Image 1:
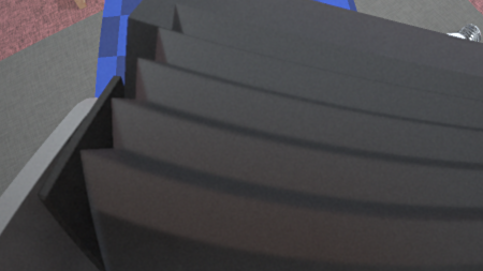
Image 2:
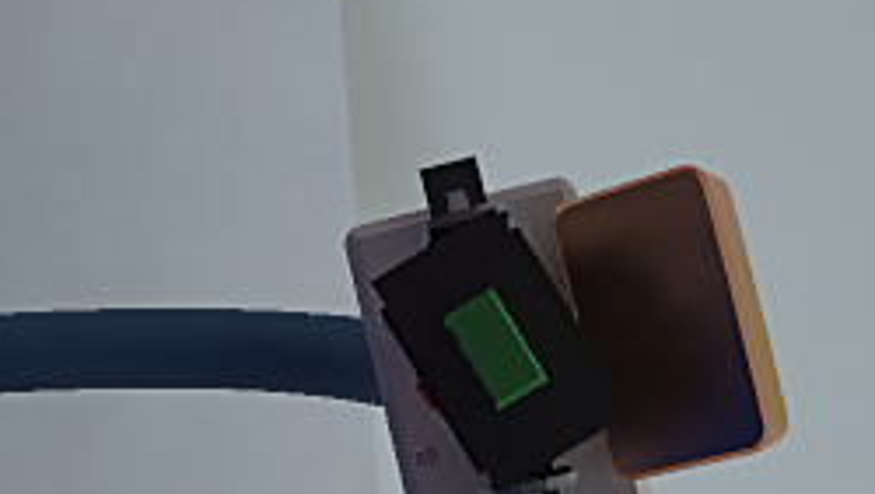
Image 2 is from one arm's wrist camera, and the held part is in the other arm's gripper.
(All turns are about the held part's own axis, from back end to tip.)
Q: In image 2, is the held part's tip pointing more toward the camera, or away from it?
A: toward
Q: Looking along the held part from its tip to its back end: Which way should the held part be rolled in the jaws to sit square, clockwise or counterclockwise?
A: clockwise
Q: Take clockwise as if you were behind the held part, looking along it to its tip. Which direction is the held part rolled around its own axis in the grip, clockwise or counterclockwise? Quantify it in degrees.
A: clockwise, 17°
